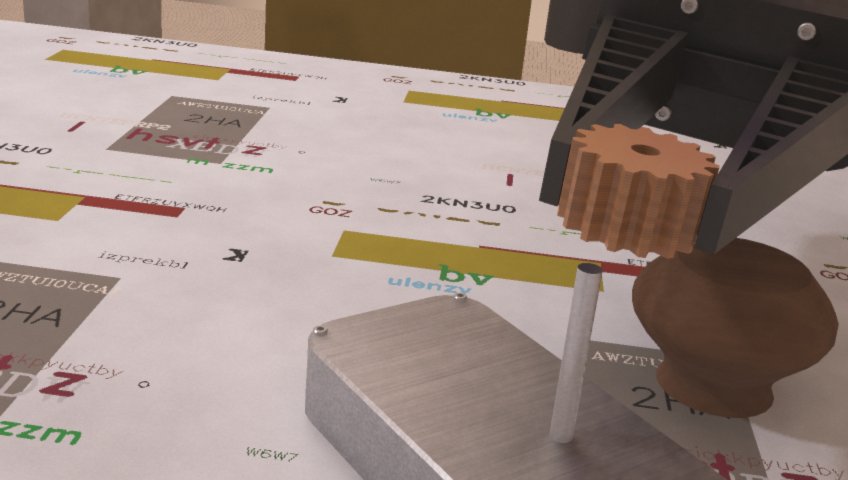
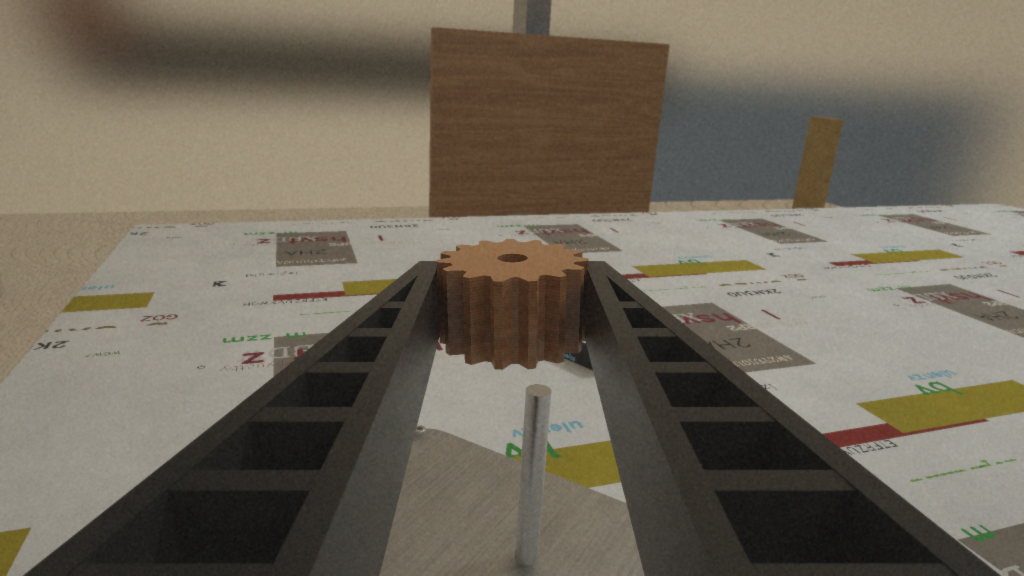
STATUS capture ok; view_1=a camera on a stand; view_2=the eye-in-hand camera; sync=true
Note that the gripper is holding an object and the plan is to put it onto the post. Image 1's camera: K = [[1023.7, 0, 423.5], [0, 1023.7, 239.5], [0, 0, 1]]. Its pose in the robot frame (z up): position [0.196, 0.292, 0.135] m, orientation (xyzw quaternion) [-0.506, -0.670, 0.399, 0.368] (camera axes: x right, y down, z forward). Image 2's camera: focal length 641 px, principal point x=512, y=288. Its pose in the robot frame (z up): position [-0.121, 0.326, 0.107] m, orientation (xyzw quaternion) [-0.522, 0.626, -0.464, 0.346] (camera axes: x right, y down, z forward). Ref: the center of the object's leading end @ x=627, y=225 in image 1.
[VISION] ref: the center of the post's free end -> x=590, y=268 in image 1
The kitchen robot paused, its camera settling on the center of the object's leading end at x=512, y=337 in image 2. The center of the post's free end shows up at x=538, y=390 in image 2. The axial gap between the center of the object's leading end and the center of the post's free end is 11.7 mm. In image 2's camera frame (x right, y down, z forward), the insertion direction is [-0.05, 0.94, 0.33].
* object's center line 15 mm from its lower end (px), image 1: x=643, y=158
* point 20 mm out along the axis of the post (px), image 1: x=605, y=181
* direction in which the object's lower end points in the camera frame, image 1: [-0.13, 0.89, 0.43]
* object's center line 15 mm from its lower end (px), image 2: x=512, y=267
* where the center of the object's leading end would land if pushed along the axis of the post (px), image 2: x=509, y=388
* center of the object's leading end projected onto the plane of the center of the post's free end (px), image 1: x=617, y=275

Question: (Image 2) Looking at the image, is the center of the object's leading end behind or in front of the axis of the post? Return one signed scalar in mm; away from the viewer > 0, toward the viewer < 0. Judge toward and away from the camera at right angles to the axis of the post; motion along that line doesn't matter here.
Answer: -0.3

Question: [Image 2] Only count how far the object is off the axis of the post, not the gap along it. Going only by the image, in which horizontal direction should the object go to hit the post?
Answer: Rightward

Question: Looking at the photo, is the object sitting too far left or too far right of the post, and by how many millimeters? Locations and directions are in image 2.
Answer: Too far left, 6.1 mm
